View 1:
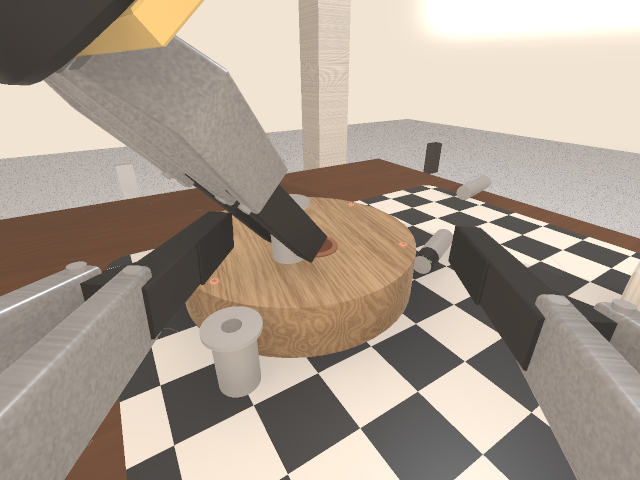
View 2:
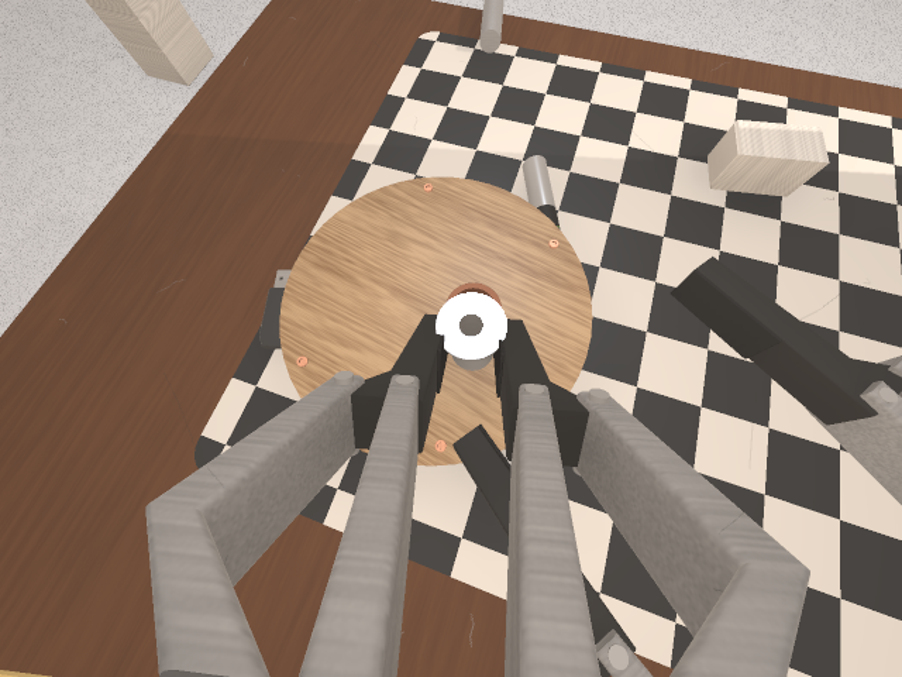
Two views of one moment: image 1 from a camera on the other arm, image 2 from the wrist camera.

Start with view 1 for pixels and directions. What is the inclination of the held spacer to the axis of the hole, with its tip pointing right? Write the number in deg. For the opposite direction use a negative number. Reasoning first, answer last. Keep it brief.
Tip at (290, 255)
10 mm back along its center line: (288, 239)
If it were straight, that would be at (289, 239)
The difference has a component of 0.7 px left
At about 1.88 px/mm, that's 0.7 / 1.88 = 0.4 mm
Its upper end leans asin(0.4 / 10) = 2° that way, so its tip points right
So: 2
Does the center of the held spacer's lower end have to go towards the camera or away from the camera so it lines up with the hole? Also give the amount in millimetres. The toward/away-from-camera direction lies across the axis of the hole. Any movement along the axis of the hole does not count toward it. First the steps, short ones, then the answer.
View 1: tip at (290, 255), hole at (315, 244)
View 2: tip at (472, 349), hole at (473, 307)
Let g be the gap along the axis, d the offset away from view 1's camera, and s the offset to the right in view 1
s ≈ -14.7 mm
In view 1 it looks -5.6 mm out along the axis: 0.89 g + 0.46 d + 0.02 s = -5.6
In view 2 it looks 0.6 mm across the axis (right is positive): -0.73 d + 0.68 s = 0.6
Solving: g = 1.5 mm, d = -14.5 mm
So: Away, 14.5 mm
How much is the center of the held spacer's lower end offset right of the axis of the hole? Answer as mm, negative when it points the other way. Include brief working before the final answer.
Tip at (290, 255), hole at (315, 244)
Gap along the axis ≈ 1.6 mm
Pushed straight in, it lands at (290, 257)
Its miss has a component of 25.9 px left
Scale that way ≈ 1.76 px/mm
Offset = 25.9 / 1.76 = 14.7 mm
So: -14.7
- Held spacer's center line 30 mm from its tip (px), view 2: (471, 326)
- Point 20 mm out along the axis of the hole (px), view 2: (474, 287)
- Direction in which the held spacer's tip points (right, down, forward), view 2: [0.07, 0.31, 0.95]
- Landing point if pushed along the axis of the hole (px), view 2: (472, 350)
